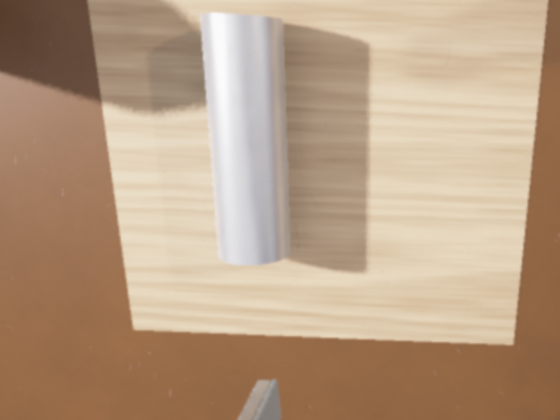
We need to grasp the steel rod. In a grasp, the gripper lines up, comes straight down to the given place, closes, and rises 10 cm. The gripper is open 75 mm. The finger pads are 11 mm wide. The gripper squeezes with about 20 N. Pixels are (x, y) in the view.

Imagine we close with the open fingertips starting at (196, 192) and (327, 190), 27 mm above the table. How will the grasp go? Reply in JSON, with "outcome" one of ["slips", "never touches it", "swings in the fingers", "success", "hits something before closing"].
{"outcome": "slips"}
